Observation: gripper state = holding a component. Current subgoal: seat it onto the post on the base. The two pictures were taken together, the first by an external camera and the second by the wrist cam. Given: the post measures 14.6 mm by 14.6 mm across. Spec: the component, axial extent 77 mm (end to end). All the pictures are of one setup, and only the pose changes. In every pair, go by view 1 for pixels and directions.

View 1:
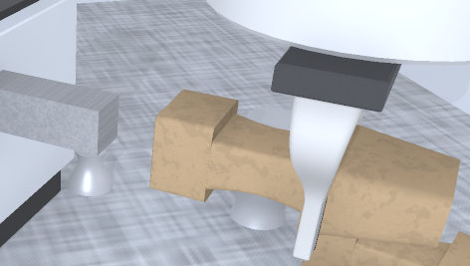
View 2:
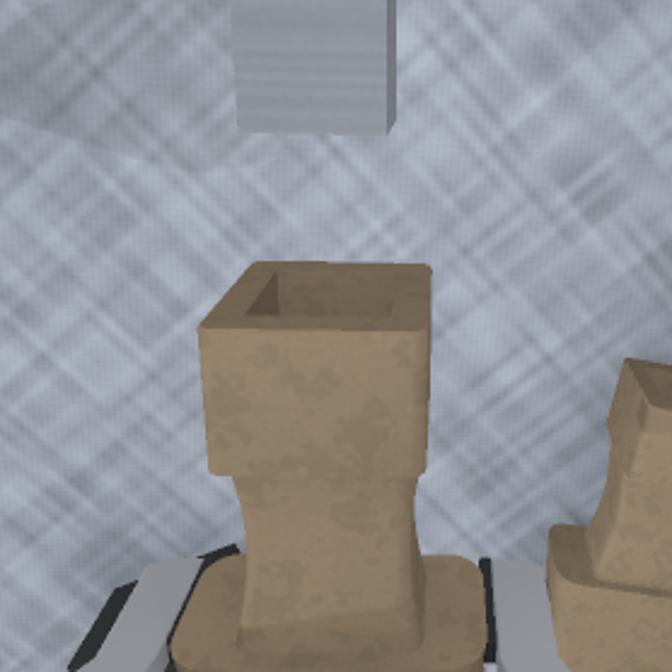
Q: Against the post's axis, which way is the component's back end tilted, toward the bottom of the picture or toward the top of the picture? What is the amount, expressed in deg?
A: 0 degrees
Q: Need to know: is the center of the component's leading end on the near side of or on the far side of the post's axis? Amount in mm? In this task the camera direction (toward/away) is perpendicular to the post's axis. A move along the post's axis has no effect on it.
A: 0.0 mm
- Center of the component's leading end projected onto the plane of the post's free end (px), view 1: (108, 124)

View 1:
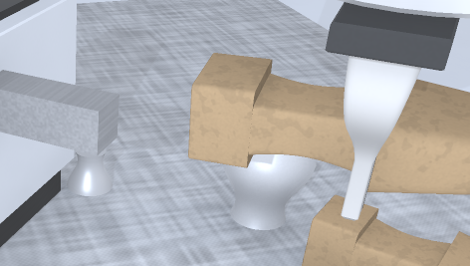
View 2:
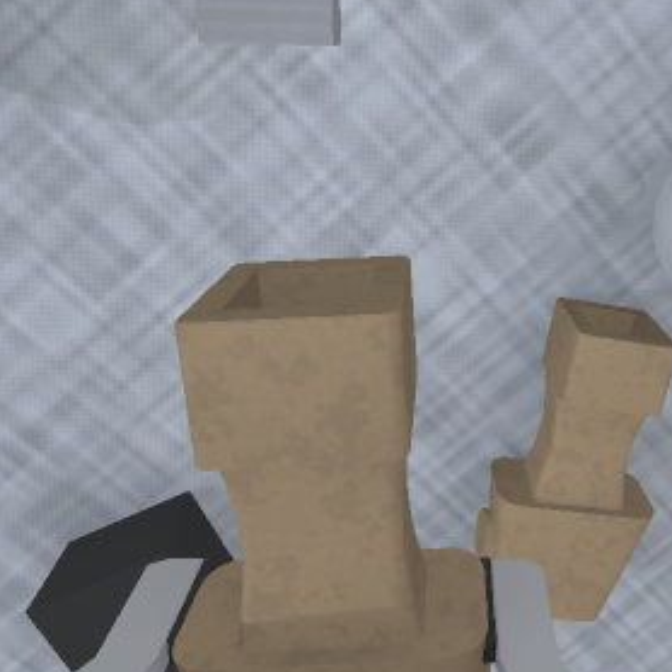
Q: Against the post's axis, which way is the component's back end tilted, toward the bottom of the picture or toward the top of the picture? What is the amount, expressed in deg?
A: 4 degrees up
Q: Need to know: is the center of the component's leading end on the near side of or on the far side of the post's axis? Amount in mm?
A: 1.2 mm to the near side
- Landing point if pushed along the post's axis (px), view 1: (115, 87)

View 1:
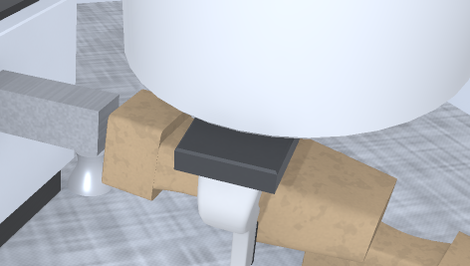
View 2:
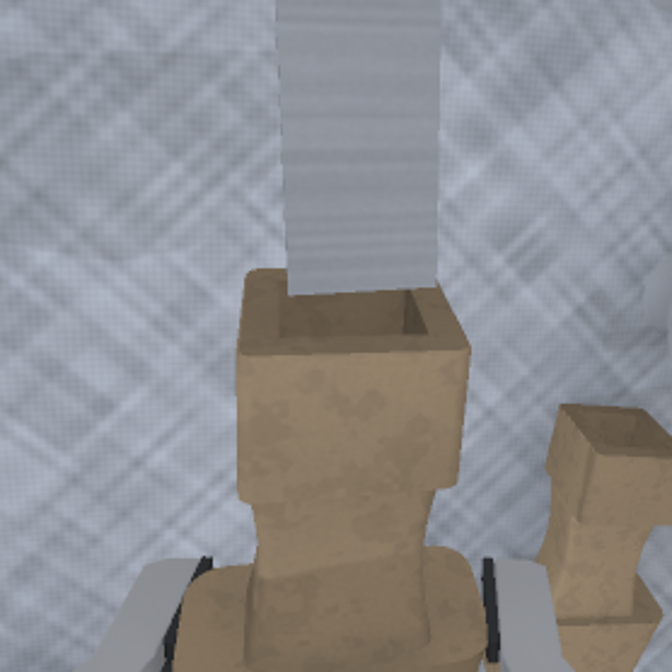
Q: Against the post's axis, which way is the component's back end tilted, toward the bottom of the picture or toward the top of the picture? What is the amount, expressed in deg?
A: 5 degrees down
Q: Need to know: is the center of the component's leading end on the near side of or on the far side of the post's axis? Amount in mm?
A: 0.5 mm to the far side
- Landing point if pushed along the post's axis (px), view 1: (107, 132)

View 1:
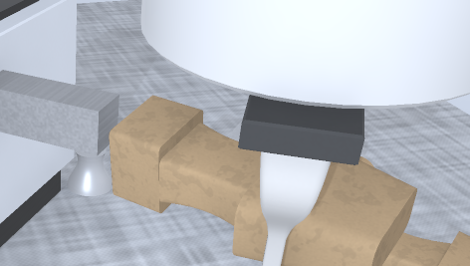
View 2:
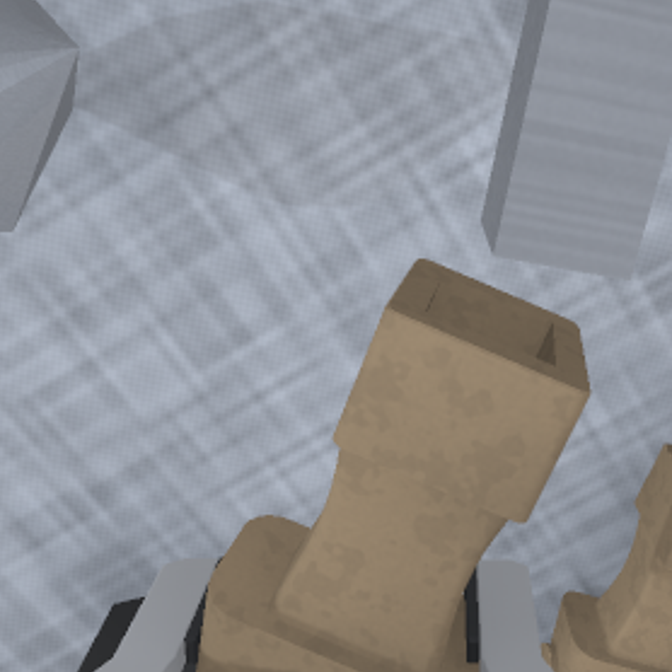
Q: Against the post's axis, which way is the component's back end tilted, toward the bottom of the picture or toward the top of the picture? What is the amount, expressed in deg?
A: 5 degrees down
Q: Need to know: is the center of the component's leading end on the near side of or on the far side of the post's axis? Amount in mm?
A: 2.1 mm to the near side
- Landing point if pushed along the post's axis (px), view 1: (102, 137)
